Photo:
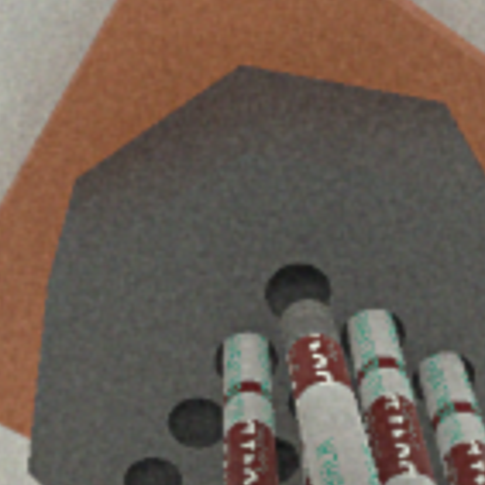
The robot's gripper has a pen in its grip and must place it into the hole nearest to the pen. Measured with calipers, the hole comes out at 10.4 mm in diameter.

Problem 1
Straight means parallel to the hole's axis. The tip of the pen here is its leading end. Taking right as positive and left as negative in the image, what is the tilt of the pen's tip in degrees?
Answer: -3°

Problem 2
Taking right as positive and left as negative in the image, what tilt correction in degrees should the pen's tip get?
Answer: 3°

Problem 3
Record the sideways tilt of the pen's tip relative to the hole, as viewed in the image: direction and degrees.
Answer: Left, 3°

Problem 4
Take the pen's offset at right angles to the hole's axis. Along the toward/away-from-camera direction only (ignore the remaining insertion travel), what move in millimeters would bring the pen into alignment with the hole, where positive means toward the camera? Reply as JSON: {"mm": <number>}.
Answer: {"mm": -3.8}

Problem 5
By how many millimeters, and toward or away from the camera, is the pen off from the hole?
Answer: 3.8 mm toward the camera.

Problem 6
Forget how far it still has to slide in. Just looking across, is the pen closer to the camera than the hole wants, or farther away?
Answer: closer
